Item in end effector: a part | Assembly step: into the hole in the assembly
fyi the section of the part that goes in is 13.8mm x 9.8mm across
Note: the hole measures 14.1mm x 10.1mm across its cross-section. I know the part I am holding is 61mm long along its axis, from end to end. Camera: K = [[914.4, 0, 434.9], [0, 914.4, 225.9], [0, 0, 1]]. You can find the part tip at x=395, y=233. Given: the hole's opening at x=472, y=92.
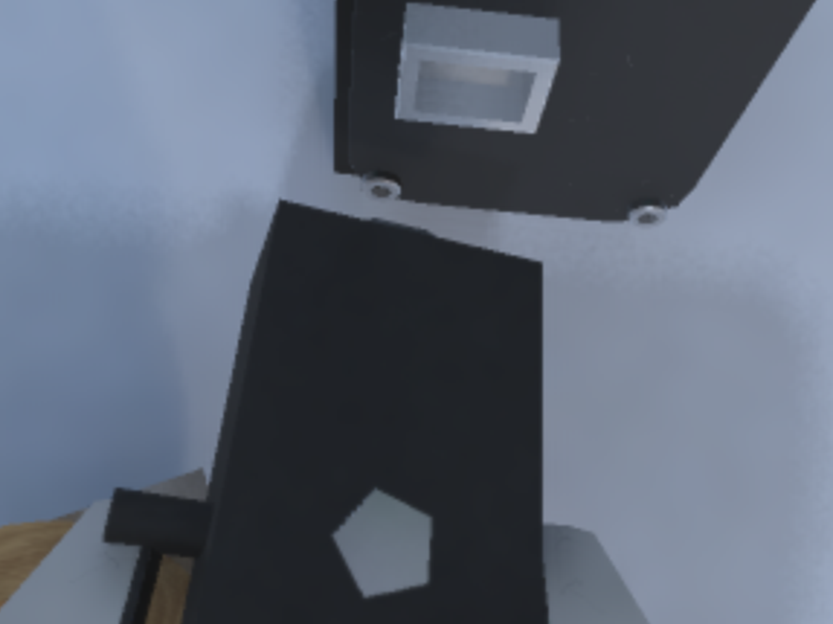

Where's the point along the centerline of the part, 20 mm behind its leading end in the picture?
x=380, y=376
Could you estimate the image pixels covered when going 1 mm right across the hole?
8.0
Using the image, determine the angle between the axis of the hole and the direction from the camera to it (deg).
51
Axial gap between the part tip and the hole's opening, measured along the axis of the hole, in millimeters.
13.4 mm
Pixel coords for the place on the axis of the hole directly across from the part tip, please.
x=469, y=183
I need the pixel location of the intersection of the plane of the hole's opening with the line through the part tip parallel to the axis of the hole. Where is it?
x=402, y=148
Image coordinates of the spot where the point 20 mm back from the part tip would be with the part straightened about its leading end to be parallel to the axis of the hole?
x=382, y=380
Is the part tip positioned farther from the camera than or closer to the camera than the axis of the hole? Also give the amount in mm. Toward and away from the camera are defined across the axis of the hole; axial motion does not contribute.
13.0 mm farther
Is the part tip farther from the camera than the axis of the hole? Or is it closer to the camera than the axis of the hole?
Farther
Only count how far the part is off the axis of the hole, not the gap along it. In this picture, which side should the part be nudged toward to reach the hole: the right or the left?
It should be nudged toward the right.
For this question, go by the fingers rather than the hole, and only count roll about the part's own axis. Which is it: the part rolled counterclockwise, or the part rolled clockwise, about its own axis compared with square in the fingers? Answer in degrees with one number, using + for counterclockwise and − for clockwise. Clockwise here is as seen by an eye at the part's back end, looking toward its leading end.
-13
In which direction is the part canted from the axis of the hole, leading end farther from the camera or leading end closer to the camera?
Farther
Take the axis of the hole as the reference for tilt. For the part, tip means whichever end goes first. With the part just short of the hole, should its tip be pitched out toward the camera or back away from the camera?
Out toward the camera
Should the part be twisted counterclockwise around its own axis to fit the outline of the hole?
Yes
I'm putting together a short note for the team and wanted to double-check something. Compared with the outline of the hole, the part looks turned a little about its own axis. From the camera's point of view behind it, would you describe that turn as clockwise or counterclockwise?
Clockwise
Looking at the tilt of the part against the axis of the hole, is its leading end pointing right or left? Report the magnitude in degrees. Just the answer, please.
1 deg right
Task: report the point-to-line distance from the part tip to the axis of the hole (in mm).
15.6
